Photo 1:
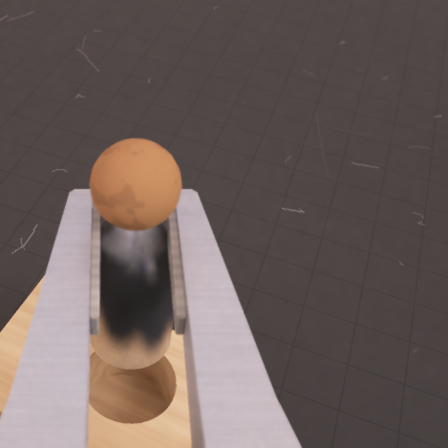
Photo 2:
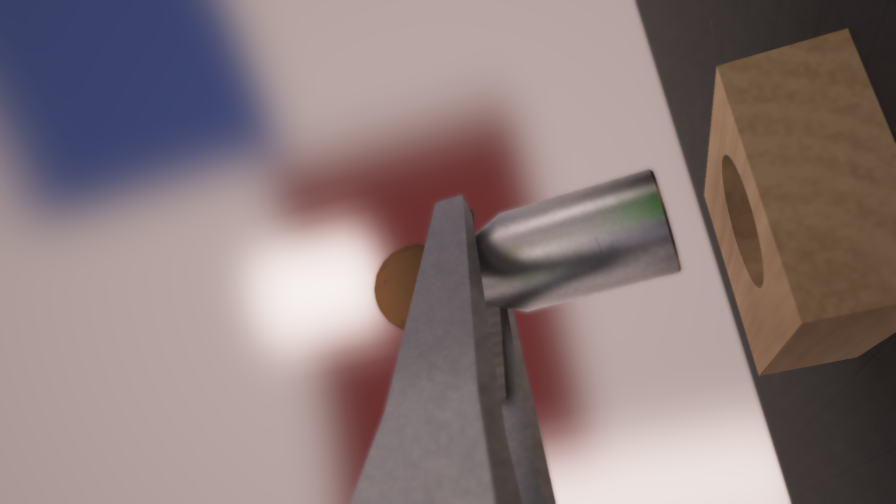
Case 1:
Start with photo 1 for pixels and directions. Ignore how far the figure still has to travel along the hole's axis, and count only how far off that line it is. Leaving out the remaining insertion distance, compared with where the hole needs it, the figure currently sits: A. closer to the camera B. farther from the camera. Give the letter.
B
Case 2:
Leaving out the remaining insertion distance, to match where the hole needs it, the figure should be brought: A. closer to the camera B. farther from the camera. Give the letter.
A
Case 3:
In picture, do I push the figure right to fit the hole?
Yes
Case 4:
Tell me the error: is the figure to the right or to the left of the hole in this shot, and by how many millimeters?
To the left, 0.9 millimeters
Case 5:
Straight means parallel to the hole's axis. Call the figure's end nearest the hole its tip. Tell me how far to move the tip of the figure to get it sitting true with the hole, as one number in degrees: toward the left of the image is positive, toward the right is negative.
2.5°
